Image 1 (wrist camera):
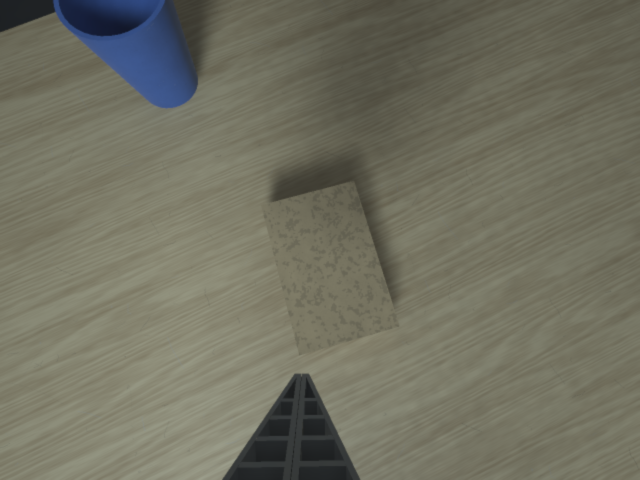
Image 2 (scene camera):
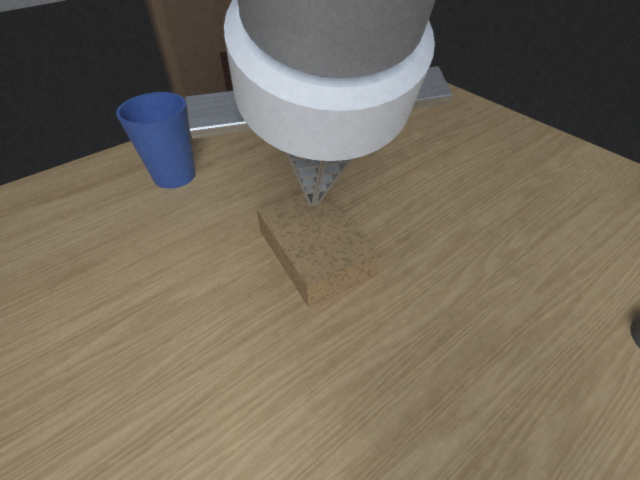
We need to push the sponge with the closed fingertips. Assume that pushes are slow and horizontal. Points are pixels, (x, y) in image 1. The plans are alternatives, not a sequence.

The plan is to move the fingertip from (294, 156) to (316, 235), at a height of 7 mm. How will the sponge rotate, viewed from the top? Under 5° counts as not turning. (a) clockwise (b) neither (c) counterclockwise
b

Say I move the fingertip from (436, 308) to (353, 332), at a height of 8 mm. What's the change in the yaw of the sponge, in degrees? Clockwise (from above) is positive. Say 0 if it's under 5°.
24

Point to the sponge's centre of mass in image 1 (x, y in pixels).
(327, 266)

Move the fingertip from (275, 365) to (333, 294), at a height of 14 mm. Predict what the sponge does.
It slides, and turns counterclockwise by about 25° (seen from above).

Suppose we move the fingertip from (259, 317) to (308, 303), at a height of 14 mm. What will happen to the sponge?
It slides, and turns counterclockwise by about 15° (seen from above).

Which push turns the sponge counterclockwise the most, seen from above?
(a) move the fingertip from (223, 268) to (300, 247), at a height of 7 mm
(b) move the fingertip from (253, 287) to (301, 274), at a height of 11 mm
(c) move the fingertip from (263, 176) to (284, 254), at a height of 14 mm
(c)
